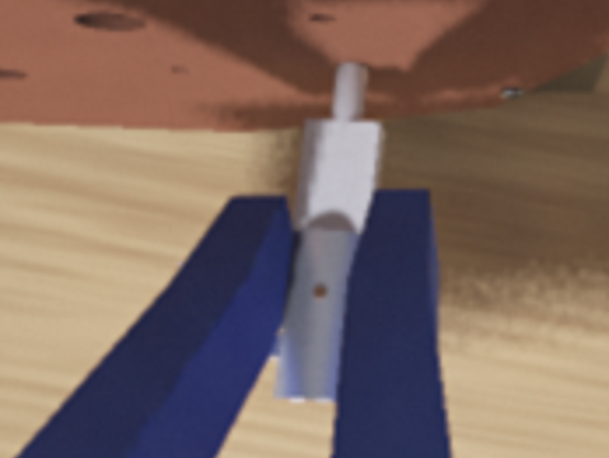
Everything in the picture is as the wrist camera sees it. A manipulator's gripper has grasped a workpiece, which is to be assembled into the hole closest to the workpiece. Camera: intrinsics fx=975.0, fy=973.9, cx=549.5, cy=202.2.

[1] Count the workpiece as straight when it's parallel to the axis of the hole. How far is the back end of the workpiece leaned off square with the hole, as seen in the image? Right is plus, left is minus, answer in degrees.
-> -7°
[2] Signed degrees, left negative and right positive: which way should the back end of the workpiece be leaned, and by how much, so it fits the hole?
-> +7°
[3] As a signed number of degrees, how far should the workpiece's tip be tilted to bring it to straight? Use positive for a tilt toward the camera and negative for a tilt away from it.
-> +7°
